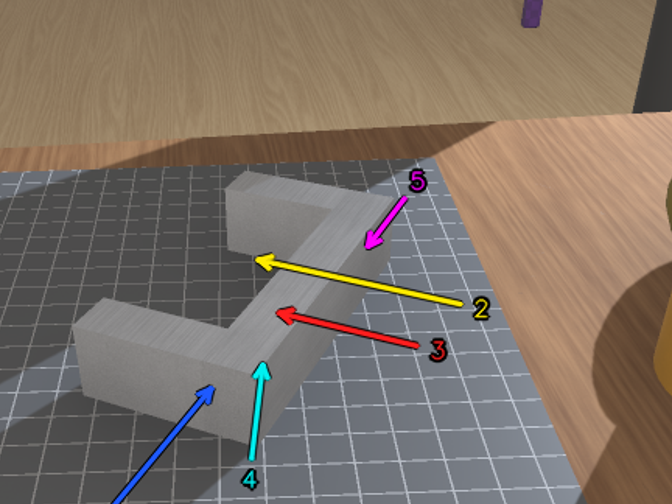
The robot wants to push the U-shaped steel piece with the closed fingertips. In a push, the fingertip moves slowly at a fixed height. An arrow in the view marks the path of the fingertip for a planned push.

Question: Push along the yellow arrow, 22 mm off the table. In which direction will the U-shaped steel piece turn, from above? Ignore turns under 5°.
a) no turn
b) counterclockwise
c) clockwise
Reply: b
